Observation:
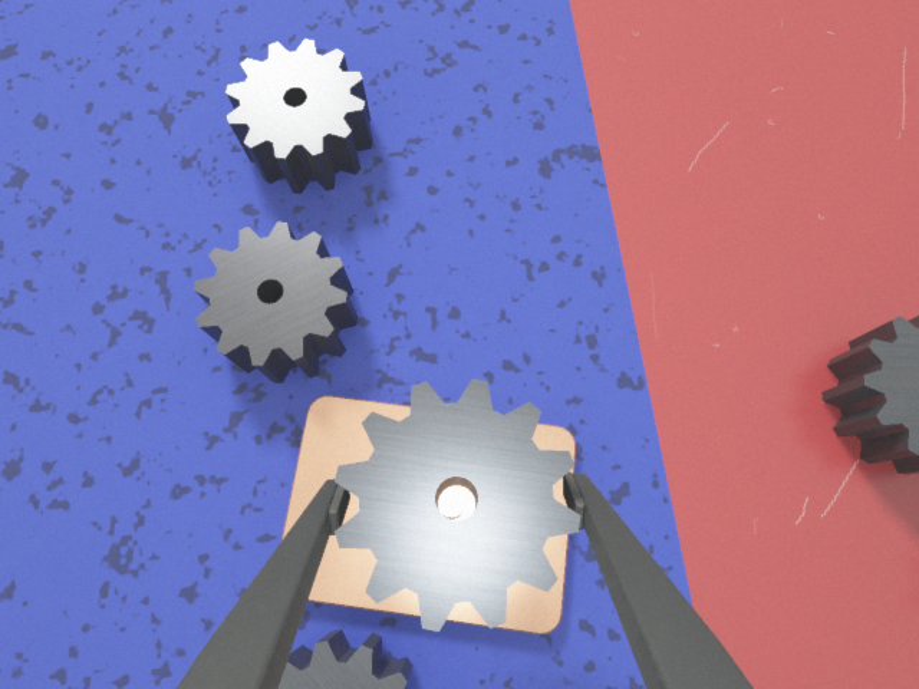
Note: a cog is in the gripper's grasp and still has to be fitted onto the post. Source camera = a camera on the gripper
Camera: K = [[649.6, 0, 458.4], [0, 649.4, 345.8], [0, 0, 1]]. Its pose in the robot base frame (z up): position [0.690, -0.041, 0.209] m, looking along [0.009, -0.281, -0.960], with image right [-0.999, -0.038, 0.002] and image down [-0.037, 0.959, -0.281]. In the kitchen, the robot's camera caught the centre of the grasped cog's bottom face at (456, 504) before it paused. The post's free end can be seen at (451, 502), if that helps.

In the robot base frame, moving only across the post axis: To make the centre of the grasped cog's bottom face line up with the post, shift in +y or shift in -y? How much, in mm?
-y, 2 mm

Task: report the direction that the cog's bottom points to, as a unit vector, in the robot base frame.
[0.00, 0.00, -1.00]

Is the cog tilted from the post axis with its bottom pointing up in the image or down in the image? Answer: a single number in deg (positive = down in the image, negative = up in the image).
0

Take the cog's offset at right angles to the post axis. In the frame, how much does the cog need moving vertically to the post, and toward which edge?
2 mm, toward the top edge

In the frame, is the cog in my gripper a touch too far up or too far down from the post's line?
down

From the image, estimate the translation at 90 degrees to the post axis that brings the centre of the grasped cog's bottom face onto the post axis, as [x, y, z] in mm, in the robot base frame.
[1.5, -1.9, 0.0]

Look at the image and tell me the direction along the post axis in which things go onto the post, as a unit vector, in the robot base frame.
[0.00, 0.00, -1.00]
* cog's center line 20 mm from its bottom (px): (456, 499)
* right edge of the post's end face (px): (466, 502)
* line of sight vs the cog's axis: 3 deg
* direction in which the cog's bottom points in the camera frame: [0.00, 0.28, 0.96]
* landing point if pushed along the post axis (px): (456, 509)
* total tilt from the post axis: 0 deg
